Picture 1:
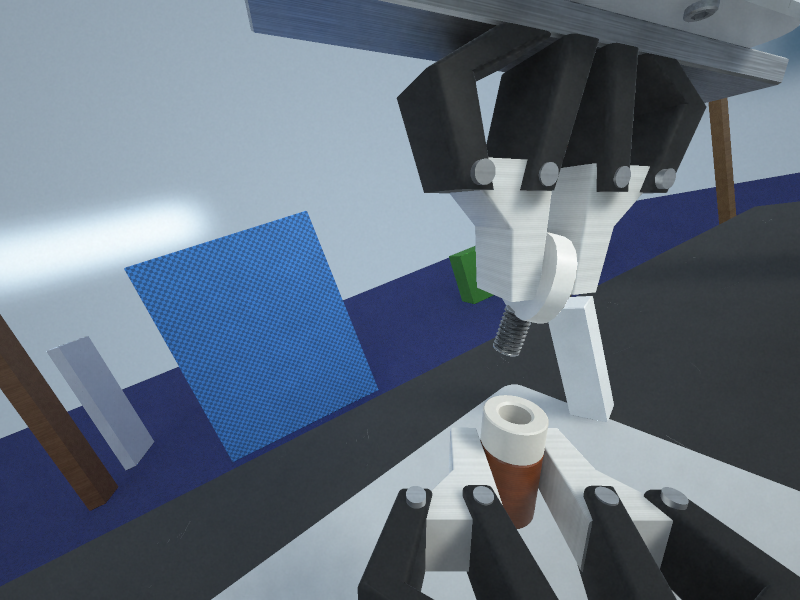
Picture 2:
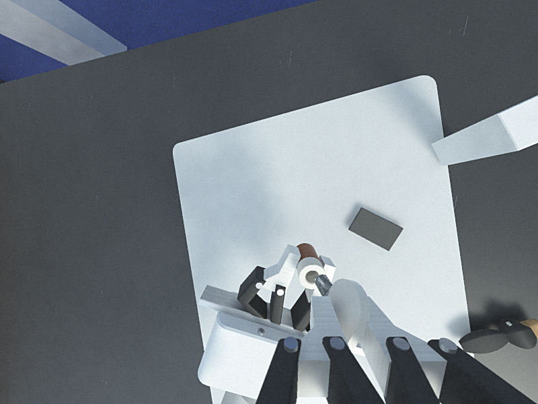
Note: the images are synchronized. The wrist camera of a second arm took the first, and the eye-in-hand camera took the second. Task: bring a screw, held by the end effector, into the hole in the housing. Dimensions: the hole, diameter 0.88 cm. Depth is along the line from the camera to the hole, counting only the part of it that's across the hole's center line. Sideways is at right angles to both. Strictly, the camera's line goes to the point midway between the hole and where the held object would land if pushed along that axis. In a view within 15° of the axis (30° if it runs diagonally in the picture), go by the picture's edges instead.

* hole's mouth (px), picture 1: (514,412)
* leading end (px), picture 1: (505,349)
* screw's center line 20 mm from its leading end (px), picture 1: (528,285)
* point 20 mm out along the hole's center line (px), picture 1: (522,347)
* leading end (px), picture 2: (320,279)
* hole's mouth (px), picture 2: (312,277)
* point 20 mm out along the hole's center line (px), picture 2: (319,298)
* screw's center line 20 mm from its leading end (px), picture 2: (338,308)
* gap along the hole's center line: 15.3 mm
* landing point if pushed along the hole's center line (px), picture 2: (315,265)
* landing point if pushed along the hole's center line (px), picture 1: (500,395)
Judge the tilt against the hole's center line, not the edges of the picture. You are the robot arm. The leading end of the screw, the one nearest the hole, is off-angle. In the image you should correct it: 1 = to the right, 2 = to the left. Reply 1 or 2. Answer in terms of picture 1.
1
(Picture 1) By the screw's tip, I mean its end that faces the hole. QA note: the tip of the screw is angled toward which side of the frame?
Left
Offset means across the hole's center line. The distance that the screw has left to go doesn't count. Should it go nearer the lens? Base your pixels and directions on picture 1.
Yes
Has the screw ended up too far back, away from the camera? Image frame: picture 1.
Yes
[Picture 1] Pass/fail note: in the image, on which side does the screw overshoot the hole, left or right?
Left
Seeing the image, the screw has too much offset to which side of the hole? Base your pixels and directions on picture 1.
The left
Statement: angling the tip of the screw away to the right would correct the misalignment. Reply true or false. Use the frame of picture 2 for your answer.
true
